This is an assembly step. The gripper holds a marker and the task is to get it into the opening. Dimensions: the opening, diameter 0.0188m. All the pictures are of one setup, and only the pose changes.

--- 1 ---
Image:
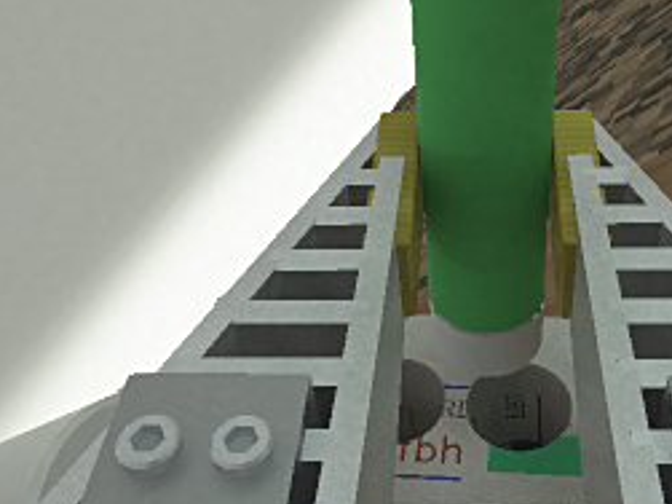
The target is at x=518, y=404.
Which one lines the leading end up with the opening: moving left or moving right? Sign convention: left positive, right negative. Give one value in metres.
-0.0048

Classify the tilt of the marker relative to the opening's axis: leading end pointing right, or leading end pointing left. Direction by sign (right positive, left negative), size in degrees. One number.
-2
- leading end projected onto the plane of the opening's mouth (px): x=491, y=395

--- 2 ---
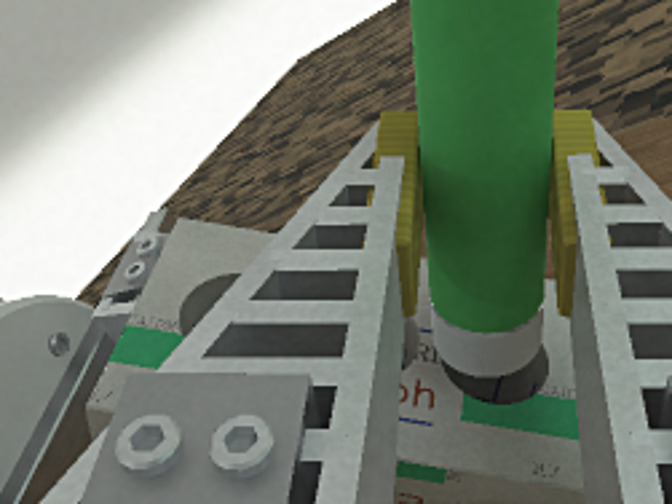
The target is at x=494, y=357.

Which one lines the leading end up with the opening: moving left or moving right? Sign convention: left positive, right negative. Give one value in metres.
-0.0022

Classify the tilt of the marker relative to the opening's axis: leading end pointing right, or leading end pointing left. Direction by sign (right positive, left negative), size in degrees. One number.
9
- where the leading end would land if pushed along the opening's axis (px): x=483, y=352

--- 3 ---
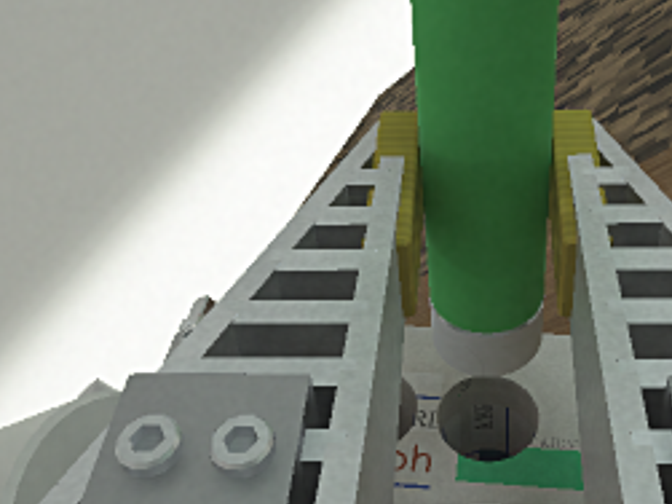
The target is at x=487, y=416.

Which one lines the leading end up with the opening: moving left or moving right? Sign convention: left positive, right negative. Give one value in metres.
0.0000

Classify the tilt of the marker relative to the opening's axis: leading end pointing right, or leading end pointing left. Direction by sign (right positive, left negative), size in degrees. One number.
0
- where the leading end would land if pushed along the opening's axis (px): x=487, y=416

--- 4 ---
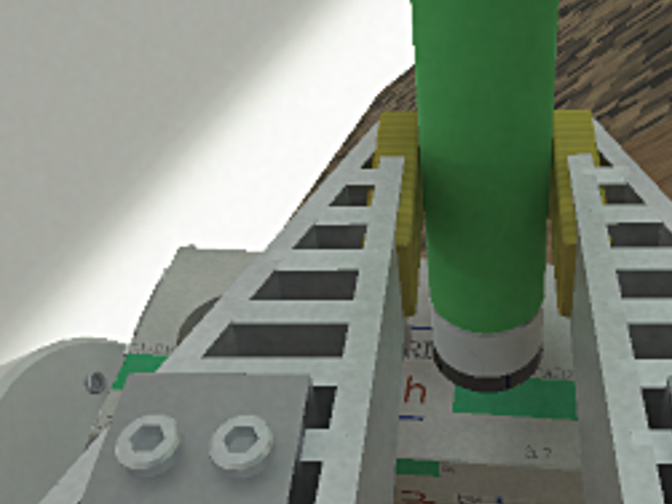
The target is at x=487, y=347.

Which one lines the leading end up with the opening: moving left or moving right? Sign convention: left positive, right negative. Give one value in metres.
0.0000

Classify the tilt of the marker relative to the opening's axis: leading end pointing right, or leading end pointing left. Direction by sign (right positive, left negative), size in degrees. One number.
0
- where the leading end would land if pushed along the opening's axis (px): x=487, y=347

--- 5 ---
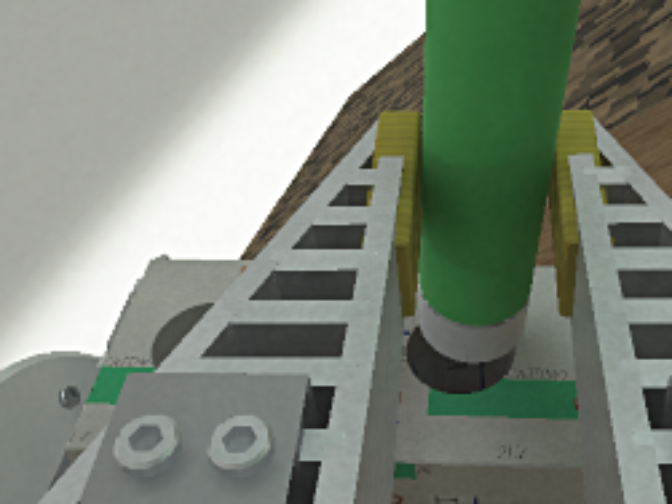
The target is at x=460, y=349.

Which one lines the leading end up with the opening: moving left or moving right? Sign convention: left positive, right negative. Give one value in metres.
0.0020

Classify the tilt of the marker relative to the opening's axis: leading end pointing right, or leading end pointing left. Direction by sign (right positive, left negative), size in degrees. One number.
-4
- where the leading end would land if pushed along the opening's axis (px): x=471, y=334

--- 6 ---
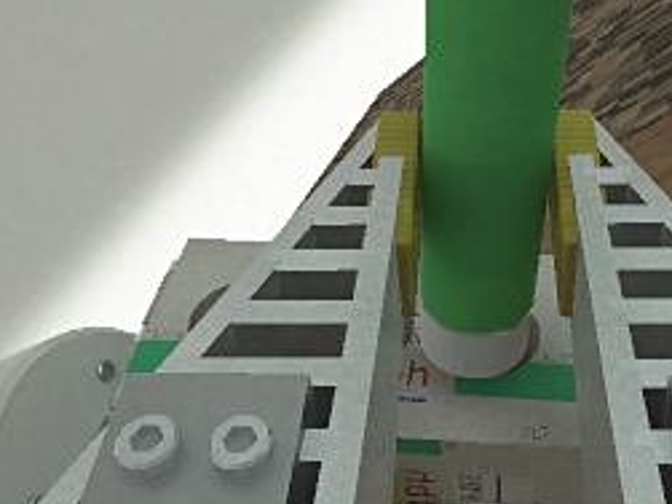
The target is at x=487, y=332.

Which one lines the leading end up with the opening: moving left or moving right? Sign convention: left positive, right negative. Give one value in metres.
-0.0023

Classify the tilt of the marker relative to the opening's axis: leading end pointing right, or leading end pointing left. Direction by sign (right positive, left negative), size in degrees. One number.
-4
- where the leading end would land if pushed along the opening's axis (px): x=474, y=359

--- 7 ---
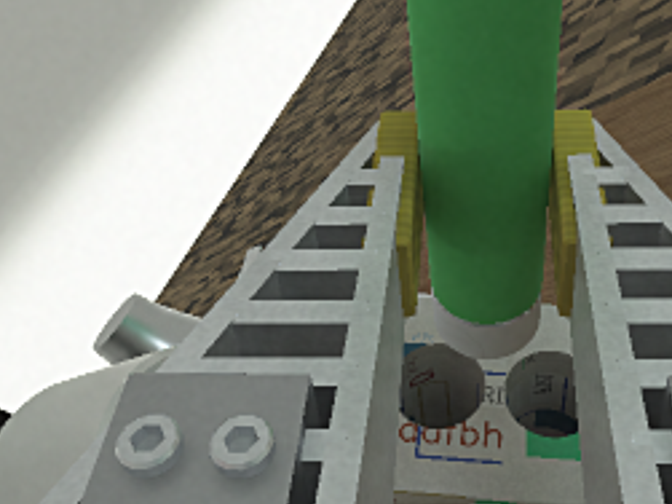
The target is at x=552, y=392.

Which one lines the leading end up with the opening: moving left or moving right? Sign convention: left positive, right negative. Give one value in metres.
-0.0125

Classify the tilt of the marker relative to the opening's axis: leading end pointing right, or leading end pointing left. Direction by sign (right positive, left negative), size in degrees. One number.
0
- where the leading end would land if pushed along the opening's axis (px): x=487, y=395

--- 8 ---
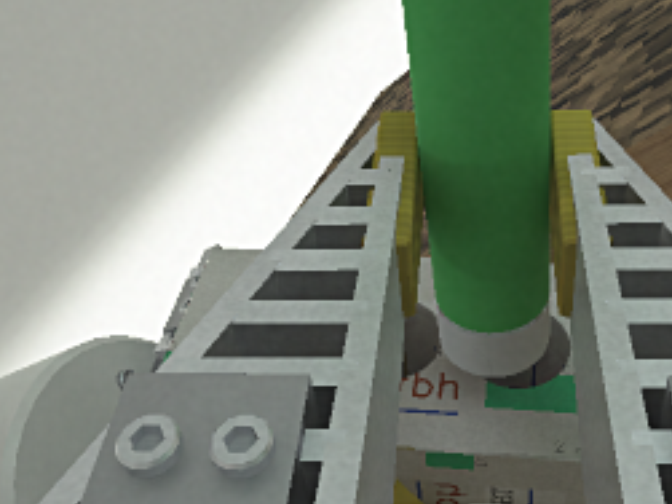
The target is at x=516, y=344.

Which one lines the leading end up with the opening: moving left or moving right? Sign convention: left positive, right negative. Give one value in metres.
-0.0038

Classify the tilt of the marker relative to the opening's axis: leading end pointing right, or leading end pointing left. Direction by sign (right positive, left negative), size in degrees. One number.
2
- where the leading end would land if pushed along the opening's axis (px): x=494, y=360
